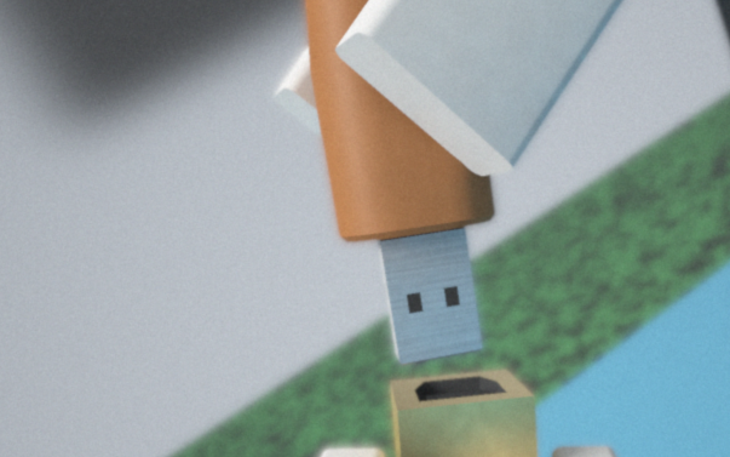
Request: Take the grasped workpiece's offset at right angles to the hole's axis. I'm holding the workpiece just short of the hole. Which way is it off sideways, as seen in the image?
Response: Left.
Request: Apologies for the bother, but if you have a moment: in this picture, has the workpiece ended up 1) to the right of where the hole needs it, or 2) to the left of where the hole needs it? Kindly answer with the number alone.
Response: 2
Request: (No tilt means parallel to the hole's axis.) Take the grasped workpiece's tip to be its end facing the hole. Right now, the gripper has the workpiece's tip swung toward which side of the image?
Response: Right
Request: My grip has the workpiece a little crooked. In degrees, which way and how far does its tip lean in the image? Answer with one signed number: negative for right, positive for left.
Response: -5°
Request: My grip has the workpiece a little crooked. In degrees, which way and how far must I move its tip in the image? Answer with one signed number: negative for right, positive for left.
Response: 5°
